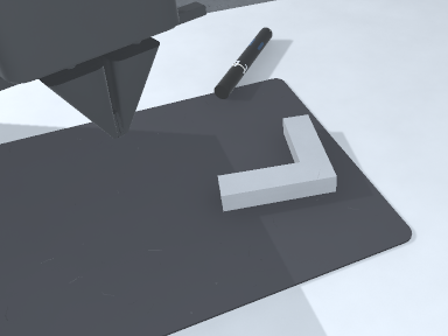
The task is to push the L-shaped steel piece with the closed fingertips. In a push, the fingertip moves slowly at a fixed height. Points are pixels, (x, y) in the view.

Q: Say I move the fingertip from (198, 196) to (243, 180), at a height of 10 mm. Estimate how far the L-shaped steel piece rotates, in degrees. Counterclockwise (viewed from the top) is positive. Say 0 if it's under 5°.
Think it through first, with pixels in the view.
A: In the view, it goes mostly right.
The center of mass is at (289, 166).
The push's line passes through the center of mass.
Pushing right, through the center of mass, slides it with almost no turn.
Answer: 0
